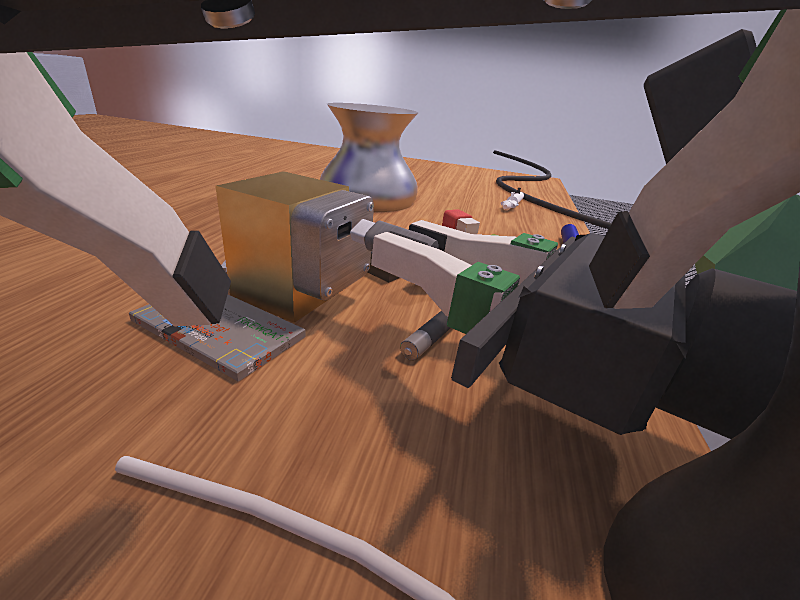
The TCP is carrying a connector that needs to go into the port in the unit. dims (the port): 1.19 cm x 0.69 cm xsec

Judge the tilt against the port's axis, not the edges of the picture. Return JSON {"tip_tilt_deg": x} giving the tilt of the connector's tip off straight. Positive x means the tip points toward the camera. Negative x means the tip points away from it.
{"tip_tilt_deg": -6}

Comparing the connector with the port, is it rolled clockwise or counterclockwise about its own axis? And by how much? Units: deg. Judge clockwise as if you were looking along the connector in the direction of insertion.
counterclockwise, 24°

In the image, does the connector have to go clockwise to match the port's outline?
Yes.

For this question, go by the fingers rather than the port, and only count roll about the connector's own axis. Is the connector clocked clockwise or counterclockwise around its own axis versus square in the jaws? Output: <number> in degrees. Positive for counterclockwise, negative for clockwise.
27

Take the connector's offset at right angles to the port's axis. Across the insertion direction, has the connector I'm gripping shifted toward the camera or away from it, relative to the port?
It has shifted away from the camera.

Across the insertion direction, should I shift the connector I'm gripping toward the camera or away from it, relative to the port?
I should shift it toward the camera.
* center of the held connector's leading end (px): x=357, y=229
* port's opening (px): x=344, y=230
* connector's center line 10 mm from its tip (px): x=373, y=235
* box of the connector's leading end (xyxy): [349, 217, 365, 241]
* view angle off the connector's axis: 55°
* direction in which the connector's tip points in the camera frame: [-0.83, -0.35, 0.44]
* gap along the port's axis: 3 mm
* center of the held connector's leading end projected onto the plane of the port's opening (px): x=352, y=228
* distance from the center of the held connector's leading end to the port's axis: 8 mm
